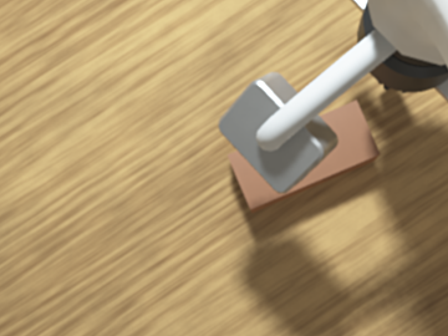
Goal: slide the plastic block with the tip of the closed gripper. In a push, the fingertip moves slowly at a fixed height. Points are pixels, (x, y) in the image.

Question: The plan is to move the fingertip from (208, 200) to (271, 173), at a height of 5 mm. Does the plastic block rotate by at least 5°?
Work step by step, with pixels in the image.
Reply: In the image, it goes mostly right.
The center of mass is at (303, 158).
The push's line passes through the center of mass.
Pushing right, through the center of mass, slides it with almost no turn.
Answer: No.
